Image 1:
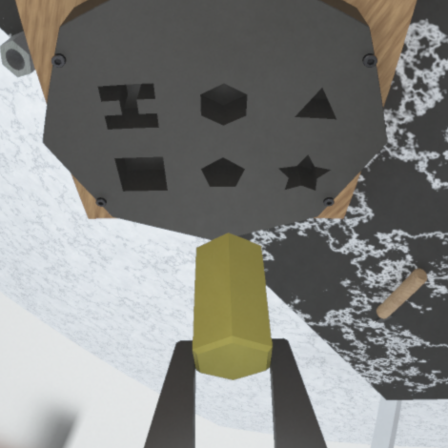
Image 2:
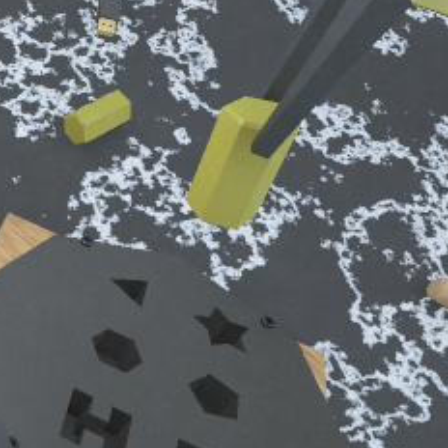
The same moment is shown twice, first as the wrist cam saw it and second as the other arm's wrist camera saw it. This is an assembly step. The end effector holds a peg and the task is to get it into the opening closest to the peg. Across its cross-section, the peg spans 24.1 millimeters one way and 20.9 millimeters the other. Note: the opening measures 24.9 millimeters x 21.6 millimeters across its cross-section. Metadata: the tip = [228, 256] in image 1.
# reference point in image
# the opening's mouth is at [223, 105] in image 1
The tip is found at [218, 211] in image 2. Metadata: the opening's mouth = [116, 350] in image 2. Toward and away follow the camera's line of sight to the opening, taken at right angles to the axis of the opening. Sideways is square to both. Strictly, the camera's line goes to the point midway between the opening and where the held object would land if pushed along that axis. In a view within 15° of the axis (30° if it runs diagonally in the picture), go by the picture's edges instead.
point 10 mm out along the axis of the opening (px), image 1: [223, 117]
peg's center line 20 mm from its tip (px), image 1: [230, 305]
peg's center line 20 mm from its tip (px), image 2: [239, 164]
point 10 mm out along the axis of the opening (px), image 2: [126, 336]
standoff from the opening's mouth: 84 mm
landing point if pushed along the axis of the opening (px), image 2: [117, 347]
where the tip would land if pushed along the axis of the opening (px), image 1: [226, 105]
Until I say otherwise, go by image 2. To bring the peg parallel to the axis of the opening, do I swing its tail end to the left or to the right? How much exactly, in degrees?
10° right
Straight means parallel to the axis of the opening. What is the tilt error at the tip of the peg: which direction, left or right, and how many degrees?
Right, 10°
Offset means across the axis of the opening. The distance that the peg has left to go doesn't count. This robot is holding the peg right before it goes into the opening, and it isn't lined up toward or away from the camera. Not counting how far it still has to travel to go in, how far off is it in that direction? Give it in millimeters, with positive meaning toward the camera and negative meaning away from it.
-1 mm
